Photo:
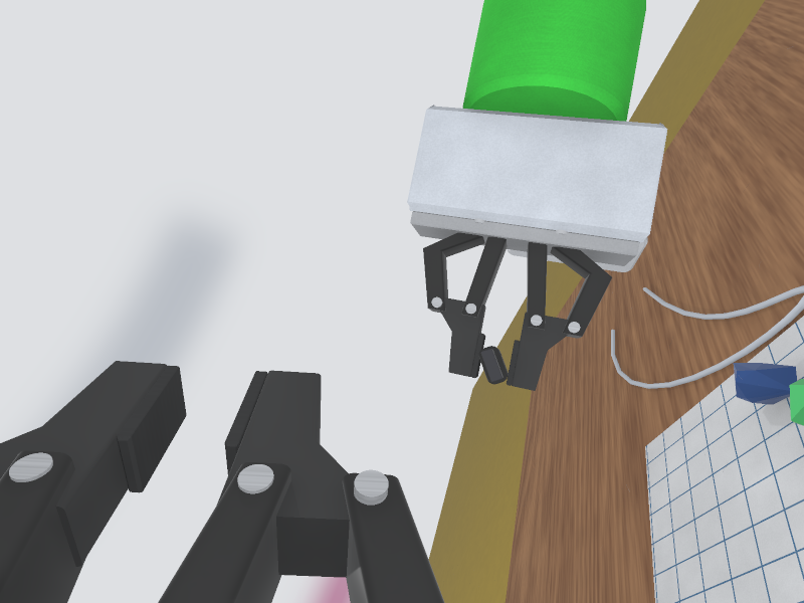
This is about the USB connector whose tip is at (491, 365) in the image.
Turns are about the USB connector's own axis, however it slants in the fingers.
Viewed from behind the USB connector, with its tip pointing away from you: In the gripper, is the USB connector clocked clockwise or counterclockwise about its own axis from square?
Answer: clockwise
